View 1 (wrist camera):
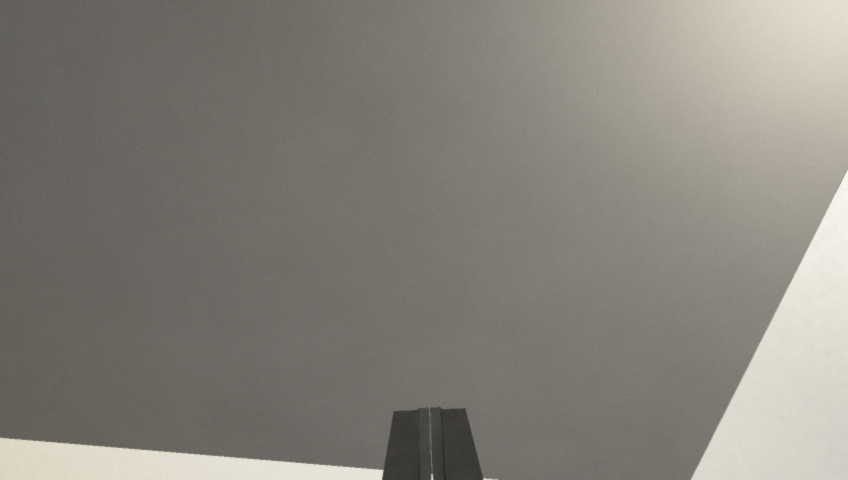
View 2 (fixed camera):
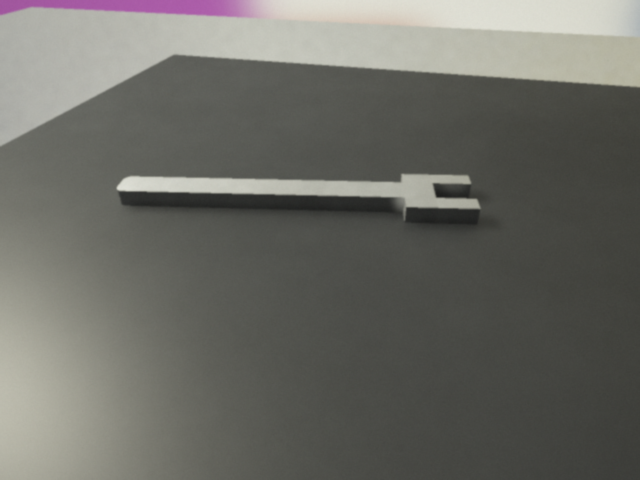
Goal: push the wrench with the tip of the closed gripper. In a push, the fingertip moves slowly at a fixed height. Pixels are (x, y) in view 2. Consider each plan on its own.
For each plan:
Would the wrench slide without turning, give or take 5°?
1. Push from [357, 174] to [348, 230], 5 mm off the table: No
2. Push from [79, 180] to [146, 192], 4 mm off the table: Yes
